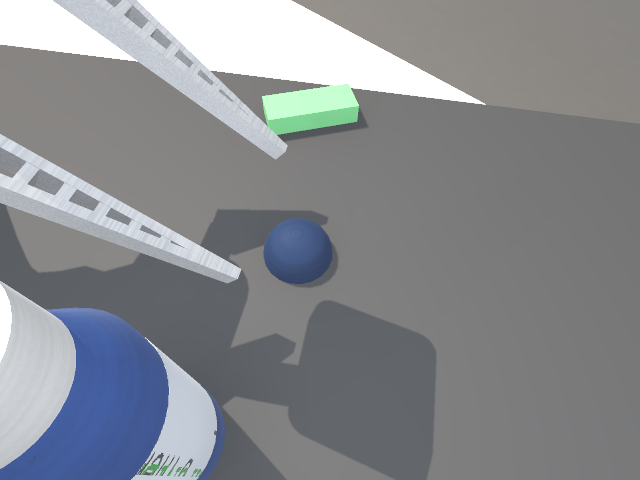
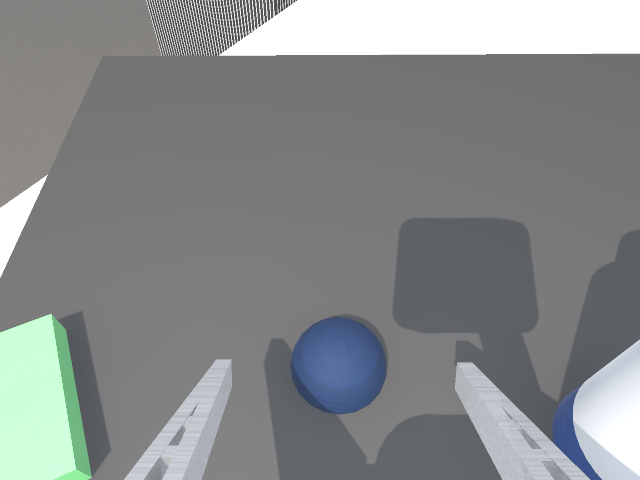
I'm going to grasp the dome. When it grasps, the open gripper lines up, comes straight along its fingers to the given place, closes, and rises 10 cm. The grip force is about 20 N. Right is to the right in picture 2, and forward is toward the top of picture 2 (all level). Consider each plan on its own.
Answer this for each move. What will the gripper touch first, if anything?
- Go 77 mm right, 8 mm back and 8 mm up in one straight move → The bottle
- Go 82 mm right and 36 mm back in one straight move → The bottle
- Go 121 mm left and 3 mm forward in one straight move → Nothing
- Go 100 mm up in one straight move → Nothing
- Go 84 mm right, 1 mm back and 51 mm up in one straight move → The bottle
